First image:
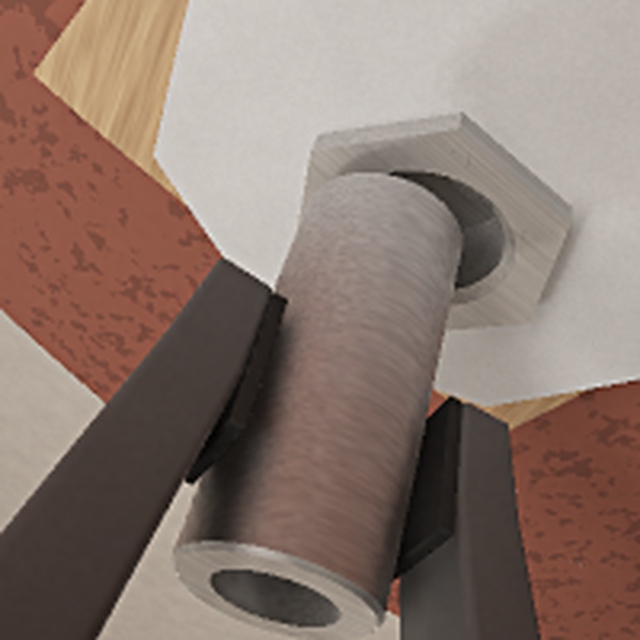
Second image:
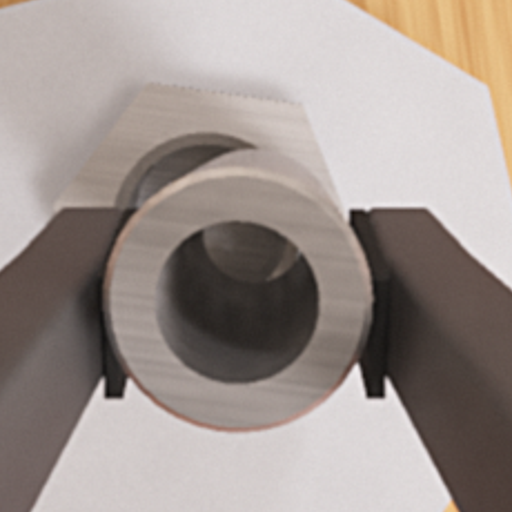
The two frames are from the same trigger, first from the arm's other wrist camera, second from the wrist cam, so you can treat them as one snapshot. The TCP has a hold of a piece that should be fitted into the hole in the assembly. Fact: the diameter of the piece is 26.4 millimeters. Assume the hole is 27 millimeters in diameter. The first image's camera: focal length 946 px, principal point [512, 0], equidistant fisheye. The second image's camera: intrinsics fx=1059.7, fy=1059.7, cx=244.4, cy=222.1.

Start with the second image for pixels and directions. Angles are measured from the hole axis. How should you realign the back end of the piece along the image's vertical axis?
Tilt it down
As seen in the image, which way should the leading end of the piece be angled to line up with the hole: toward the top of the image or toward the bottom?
top
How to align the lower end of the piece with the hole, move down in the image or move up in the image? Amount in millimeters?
up, 0.2 mm
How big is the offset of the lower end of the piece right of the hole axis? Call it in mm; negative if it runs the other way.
7.7
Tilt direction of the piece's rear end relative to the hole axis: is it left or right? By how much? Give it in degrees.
left, 1 degree
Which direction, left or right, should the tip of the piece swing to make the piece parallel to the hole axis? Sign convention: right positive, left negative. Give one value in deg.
-1
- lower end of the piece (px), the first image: [382, 233]
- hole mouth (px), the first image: [424, 242]
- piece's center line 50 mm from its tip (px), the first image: [305, 494]
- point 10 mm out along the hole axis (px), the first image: [413, 283]
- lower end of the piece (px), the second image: [253, 232]
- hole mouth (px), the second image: [206, 227]
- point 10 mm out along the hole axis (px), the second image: [203, 235]
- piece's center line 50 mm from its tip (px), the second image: [242, 278]
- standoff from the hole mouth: 4.0 mm
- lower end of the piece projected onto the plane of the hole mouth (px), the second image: [253, 229]
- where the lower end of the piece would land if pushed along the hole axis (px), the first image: [388, 218]
